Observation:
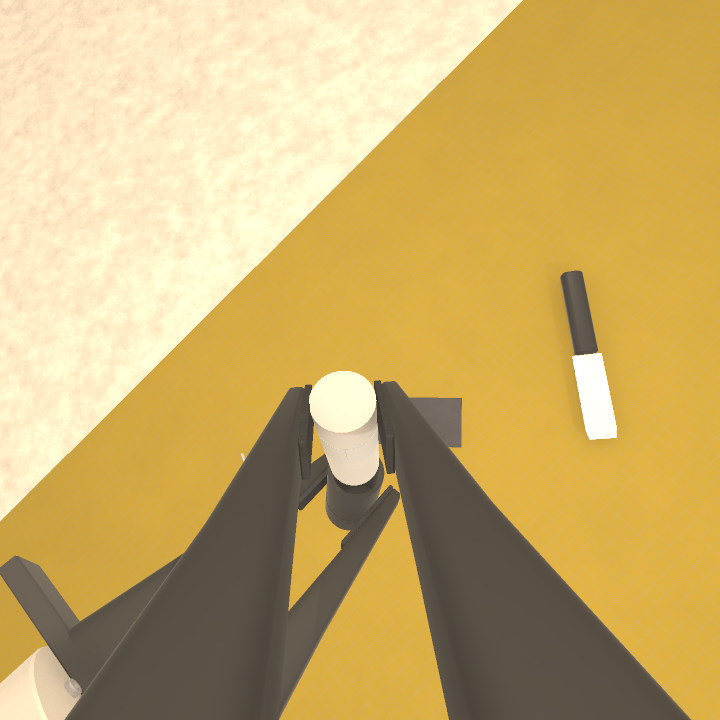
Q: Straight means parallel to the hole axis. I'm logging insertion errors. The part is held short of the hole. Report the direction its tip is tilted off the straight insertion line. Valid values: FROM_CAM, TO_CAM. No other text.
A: FROM_CAM
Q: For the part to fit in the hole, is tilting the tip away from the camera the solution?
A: No
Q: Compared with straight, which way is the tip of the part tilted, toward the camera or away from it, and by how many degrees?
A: Away from the camera, 9.2°
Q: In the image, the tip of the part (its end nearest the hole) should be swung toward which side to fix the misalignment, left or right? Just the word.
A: left
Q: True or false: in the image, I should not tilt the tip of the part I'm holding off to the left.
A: False
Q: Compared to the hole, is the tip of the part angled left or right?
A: Right.
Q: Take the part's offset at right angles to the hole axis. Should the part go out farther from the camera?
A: Yes
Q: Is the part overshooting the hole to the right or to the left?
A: left
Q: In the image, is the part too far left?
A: Yes
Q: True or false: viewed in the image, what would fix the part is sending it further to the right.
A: True
